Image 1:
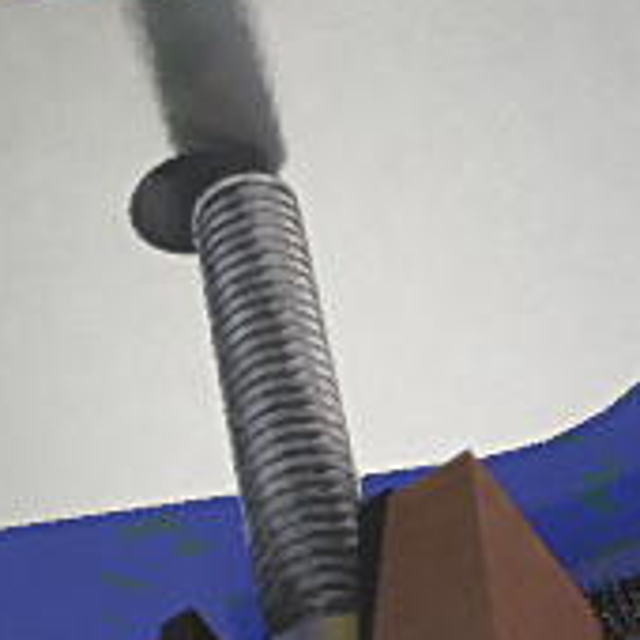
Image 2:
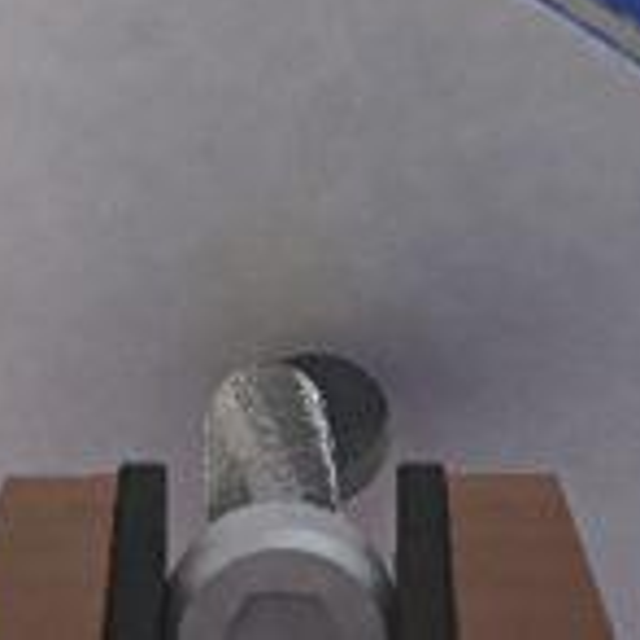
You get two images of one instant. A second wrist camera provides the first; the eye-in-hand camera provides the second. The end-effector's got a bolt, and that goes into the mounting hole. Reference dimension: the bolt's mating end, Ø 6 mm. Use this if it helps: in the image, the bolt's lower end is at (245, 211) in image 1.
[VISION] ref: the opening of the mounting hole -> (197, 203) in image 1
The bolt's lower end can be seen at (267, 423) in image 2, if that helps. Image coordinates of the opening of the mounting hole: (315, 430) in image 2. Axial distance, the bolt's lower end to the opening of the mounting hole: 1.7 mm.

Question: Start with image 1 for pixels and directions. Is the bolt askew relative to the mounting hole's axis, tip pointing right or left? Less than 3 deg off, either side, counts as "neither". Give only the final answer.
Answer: neither
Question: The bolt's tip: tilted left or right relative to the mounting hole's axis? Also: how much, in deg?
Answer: right, 1.1 deg
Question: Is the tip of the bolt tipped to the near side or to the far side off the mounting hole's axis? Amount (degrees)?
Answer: near side, 0.6 deg
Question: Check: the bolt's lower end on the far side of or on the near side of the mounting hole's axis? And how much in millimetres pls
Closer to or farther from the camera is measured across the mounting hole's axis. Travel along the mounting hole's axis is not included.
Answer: near side, 0.3 mm
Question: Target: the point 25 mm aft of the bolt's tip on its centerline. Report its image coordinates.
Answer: (316, 578)
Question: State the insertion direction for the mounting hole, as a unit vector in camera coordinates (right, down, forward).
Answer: [-0.21, -0.54, 0.82]
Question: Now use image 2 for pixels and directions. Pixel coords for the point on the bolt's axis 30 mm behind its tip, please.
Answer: (279, 612)
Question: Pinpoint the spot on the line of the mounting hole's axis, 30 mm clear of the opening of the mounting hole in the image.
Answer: (320, 619)
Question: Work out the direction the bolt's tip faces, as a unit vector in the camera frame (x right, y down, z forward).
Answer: [-0.06, 0.01, 1.00]
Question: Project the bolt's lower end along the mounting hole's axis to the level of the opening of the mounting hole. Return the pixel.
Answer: (267, 414)
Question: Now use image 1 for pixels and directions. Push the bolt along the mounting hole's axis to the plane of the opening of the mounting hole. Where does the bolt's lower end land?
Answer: (240, 189)
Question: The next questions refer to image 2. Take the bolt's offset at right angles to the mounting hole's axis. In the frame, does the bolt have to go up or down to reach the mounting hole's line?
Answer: It has to go down in the frame.
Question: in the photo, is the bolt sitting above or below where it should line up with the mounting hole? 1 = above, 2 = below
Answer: 1
